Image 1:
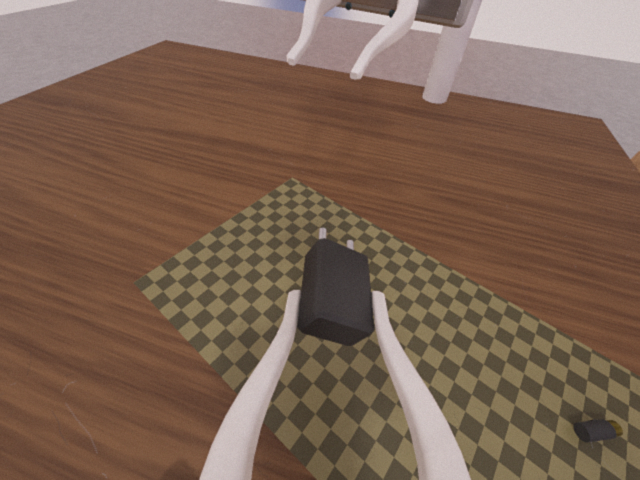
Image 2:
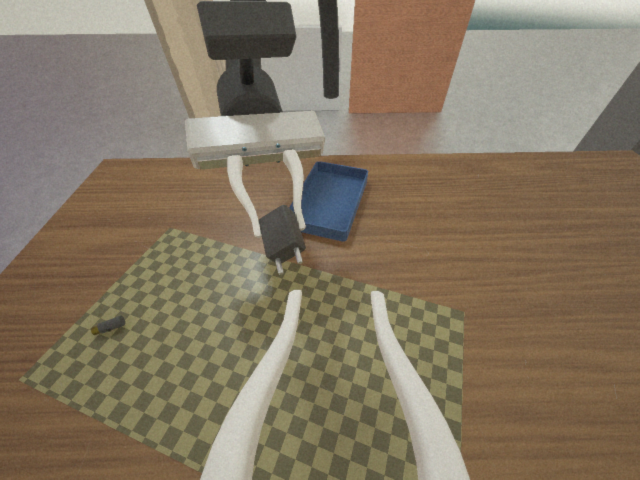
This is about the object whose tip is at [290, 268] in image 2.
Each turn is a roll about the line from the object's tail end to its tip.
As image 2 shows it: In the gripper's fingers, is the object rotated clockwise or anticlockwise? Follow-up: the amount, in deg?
anticlockwise, 32 deg
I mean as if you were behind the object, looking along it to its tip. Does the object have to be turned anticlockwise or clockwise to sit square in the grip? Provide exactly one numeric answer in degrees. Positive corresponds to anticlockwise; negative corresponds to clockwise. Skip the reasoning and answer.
32
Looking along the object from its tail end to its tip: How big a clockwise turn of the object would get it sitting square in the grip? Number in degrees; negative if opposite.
-32
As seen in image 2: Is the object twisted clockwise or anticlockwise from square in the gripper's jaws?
anticlockwise
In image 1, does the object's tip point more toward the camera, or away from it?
away
